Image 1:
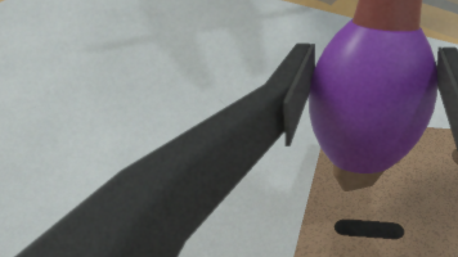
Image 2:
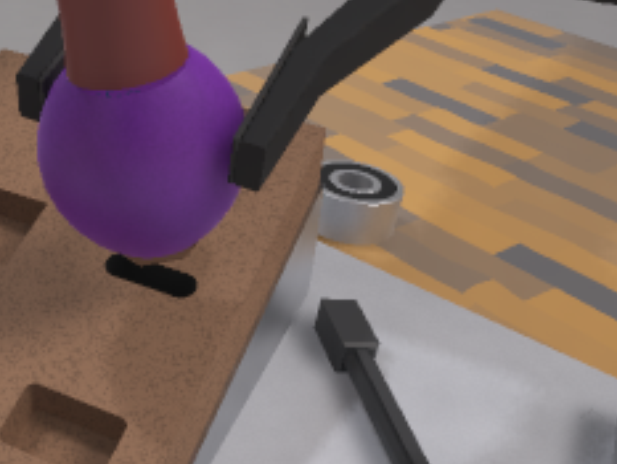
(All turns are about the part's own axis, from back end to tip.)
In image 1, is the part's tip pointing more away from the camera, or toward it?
Away

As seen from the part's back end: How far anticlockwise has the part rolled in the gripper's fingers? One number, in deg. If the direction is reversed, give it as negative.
31

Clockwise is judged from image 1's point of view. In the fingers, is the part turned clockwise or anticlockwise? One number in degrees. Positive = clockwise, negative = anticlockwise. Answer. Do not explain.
-31

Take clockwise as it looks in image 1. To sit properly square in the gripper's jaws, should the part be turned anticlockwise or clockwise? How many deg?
Clockwise, 31 deg
